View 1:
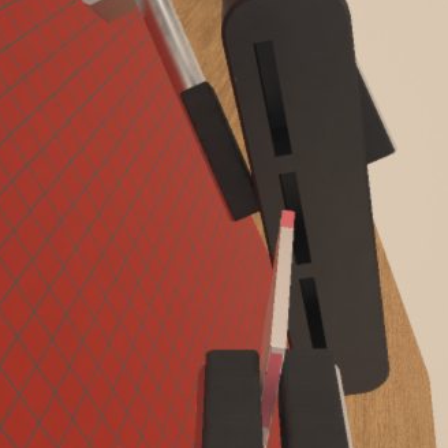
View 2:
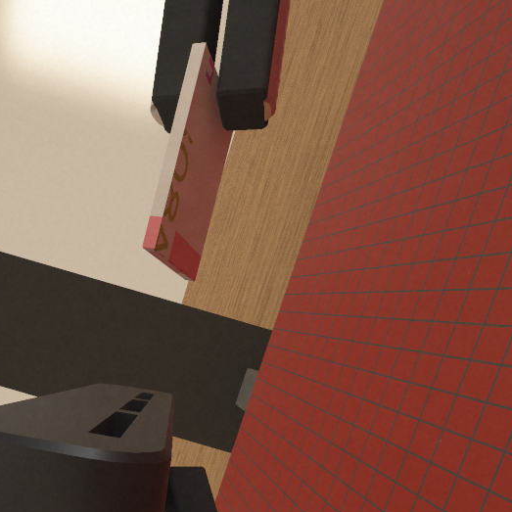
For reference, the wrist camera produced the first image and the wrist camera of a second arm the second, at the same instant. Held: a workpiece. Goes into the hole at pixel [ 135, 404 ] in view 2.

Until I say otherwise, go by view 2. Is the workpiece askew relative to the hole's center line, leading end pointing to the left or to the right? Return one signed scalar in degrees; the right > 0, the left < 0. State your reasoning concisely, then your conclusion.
Leading end at [171, 266]
30 mm back along its center line: [214, 97]
If it were straight, that would be at [194, 98]
The difference has a component of 19.2 px to the right
At about 5.82 px/mm, that's 19.2 / 5.82 = 3.3 mm
Its tail end leans asin(3.3 / 30) = 6° that way, so its leading end points to the left
Answer: -6

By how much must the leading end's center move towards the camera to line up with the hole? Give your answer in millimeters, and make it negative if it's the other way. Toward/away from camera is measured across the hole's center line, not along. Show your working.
View 2: leading end at [171, 266], hole at [135, 404]
View 1: leading end at [279, 263], hole at [295, 220]
Let g be the gap along the axis, d the offset away from view 2's camera, and s the offset to the right in view 2
s ≈ 3.1 mm
In view 2 it looks 24.9 mm out along the axis: 1.0 g + 0.09 d = 24.9
In view 1 it looks 7.3 mm out along the axis: 0.59 g + 0.8 d + 0.08 s = 7.3
Solving: g = 25.8 mm, d = -10.2 mm
Answer: -10.2

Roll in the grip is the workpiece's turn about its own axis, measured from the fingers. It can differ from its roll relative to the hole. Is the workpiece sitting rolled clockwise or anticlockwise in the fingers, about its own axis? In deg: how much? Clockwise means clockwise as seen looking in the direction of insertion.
6° clockwise

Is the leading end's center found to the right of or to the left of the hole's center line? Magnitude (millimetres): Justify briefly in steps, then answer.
Leading end at [171, 266], hole at [135, 404]
Gap along the axis ≈ 26.0 mm
Pushed straight in, it lands at [151, 412]
Its miss has a component of 16.8 px to the right
Scale that way ≈ 5.39 px/mm
Offset = 16.8 / 5.39 = 3.1 mm
Answer: 3.1 mm right

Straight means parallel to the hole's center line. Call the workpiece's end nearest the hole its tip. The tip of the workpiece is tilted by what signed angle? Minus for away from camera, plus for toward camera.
-2°

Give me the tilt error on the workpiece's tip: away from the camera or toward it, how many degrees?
Away from the camera, 2°

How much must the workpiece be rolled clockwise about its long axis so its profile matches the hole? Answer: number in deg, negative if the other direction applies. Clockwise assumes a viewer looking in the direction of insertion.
-17
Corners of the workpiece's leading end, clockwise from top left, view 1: [282, 209], [294, 211], [276, 311], [265, 309]
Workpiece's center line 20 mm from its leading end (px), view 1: [272, 343]
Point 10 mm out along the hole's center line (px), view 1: [299, 248]
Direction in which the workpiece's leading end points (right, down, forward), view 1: [0.11, -0.54, 0.84]
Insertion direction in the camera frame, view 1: [0.00, -0.54, 0.84]
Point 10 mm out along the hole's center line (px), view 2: [142, 355]
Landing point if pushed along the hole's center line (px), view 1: [272, 186]
